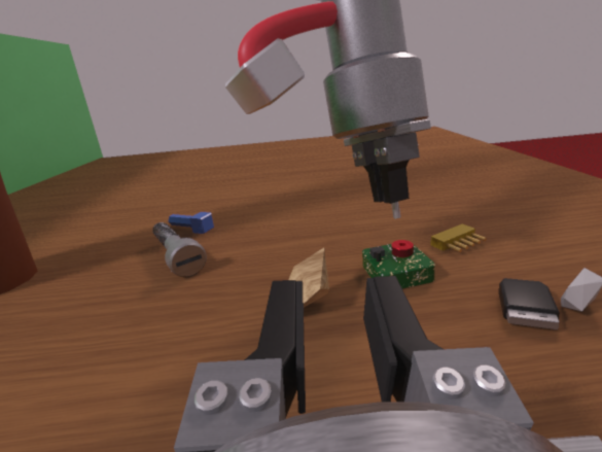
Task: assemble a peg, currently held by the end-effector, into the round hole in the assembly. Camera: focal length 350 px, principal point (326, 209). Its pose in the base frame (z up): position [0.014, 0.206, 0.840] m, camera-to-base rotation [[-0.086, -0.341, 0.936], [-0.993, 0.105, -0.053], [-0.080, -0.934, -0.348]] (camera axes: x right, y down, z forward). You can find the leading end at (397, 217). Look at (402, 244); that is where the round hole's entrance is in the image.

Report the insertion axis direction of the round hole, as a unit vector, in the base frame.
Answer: [0.00, 0.00, -1.00]
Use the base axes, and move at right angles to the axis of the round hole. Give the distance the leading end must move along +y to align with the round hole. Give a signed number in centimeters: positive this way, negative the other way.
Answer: -0.42
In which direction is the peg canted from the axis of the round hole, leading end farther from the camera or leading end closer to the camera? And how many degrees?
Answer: Unclear from this view: somewhere between 37° closer and 1° farther. A closer look or another angle would help.
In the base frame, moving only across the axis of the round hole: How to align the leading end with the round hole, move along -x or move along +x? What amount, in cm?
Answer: +x, 0.15 cm
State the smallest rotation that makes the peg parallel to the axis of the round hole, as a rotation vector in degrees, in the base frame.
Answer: [5, -12, 0]
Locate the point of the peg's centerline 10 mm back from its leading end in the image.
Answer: (395, 204)
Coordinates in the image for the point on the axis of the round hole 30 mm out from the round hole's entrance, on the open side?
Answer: (402, 208)
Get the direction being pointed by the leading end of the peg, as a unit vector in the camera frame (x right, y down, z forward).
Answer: [0.18, 0.97, 0.15]
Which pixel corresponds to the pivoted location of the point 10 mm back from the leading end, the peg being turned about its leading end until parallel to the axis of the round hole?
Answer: (397, 205)
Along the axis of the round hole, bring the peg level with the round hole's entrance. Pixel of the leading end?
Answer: (397, 245)
